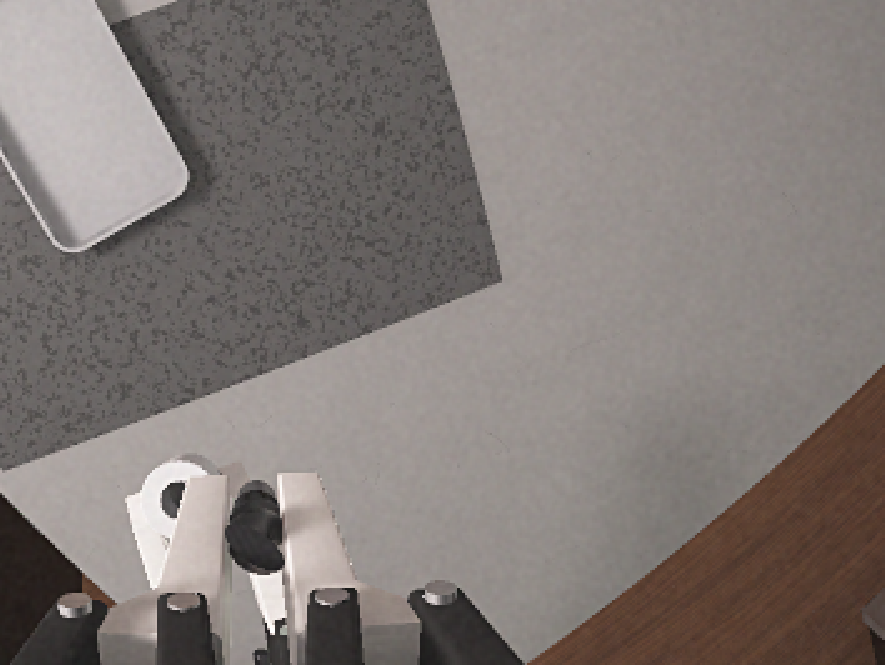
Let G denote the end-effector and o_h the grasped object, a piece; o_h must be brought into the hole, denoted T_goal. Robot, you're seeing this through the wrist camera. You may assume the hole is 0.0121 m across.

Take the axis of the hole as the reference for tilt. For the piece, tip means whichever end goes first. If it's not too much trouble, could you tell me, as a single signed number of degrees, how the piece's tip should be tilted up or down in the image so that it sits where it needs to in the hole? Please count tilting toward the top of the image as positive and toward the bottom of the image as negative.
+2°

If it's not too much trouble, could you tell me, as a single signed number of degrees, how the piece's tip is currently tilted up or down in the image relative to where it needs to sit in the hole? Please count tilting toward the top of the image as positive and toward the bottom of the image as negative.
-2°

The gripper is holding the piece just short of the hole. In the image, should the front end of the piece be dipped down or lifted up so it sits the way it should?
up

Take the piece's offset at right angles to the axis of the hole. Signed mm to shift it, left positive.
22.9 mm
